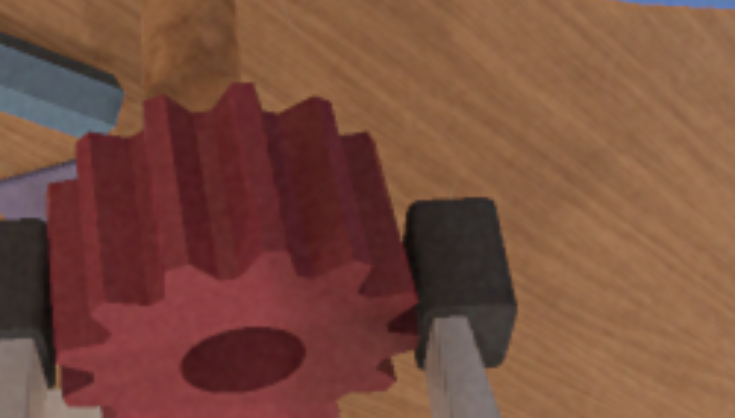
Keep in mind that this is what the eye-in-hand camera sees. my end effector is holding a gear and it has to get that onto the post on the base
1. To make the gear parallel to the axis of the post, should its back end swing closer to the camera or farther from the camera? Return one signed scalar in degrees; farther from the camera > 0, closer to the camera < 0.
6
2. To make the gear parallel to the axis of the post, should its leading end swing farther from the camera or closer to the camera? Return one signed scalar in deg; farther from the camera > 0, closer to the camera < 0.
-6
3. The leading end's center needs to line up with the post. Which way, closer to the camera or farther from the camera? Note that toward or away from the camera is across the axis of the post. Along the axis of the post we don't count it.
Farther
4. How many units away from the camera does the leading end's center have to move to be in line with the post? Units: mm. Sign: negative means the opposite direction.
1.6
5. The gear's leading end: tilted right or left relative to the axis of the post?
Left
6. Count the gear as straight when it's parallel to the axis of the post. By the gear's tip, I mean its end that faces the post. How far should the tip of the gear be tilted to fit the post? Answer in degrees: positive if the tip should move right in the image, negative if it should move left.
+4°
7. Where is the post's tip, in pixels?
(194,101)
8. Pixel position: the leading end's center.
(216,200)
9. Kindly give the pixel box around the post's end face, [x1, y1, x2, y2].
[144, 70, 243, 129]
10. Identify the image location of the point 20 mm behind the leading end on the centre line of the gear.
(241,352)
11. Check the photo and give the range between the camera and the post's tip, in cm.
15.2 cm
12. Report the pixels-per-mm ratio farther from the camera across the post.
5.0
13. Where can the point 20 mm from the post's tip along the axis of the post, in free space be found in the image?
(202,246)
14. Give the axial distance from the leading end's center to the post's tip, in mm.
15.1 mm
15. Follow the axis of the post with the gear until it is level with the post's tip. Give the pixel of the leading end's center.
(209,91)
